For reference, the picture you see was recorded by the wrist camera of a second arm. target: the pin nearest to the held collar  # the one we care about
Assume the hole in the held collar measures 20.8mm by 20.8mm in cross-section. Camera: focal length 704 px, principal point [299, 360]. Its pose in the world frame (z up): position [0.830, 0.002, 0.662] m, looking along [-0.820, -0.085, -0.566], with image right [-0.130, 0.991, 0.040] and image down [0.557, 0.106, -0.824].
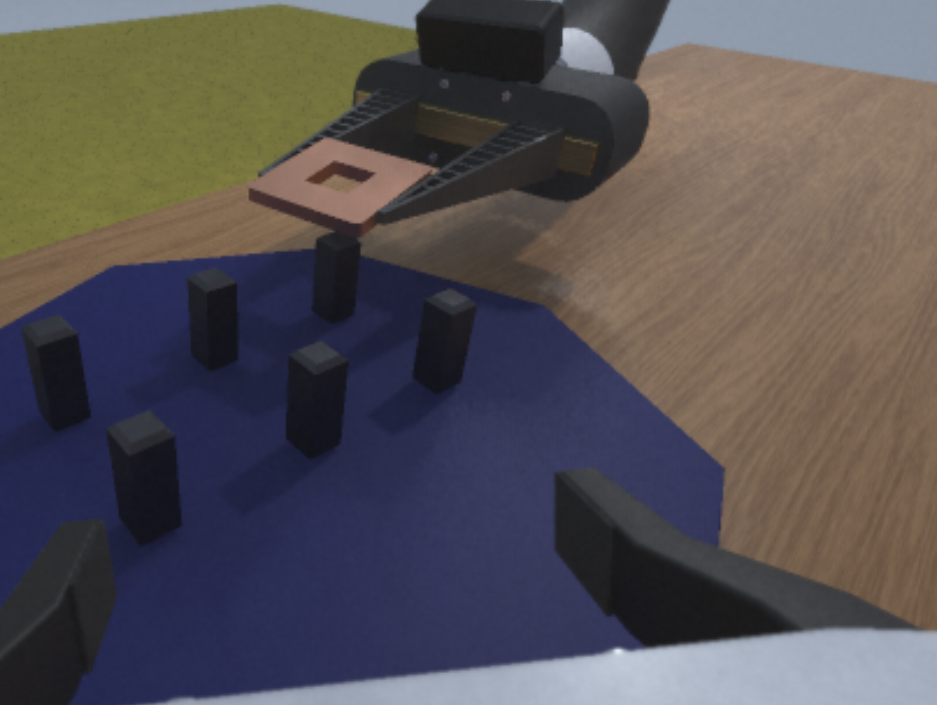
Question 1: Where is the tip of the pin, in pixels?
[338, 236]
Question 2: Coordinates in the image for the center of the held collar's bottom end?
[340, 190]
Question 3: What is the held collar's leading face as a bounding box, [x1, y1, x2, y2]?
[246, 150, 433, 240]
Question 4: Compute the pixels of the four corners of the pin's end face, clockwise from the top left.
[322, 235], [340, 229], [355, 237], [337, 243]
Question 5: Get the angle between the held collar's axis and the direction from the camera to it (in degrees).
62.4
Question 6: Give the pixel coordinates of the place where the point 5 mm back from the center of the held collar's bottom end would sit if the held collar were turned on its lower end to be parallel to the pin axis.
[341, 178]
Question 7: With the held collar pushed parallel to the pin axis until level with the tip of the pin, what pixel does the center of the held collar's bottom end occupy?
[337, 235]
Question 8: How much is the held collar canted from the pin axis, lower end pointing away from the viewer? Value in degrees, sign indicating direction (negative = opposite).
7.0
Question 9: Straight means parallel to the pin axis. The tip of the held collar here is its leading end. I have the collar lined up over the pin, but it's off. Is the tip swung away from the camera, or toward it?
Away from the camera.
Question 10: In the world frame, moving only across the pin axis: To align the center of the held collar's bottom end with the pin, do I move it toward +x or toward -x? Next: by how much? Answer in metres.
Hard to tell from this view: probably between 0.005 m -x and 0.005 m +x. A closer look or another angle would help.
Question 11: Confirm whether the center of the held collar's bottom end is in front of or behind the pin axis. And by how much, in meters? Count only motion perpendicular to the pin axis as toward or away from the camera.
Hard to tell from this view: somewhere between 0.007 m in front and 0.003 m behind. I'd look again from closer, or from another side.
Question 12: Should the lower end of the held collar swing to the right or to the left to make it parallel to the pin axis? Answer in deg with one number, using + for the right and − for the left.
-4.2
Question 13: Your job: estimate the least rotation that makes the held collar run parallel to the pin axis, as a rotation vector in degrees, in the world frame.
[-4, -7, 0]
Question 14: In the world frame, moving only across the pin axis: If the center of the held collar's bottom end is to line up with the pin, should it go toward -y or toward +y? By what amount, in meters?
0.001 m +y
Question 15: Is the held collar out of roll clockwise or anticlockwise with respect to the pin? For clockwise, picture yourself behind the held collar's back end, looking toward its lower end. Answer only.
anticlockwise
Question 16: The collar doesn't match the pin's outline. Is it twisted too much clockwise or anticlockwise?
anticlockwise
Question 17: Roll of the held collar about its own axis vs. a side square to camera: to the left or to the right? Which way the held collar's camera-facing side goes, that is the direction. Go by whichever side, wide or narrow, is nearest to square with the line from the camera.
left
